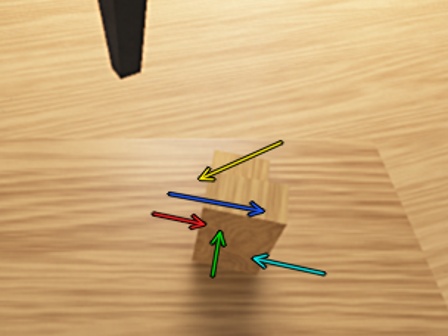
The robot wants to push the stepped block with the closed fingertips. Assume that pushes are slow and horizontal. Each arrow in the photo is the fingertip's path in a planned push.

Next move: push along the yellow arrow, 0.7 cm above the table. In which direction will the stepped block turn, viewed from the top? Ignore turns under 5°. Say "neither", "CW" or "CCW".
CCW
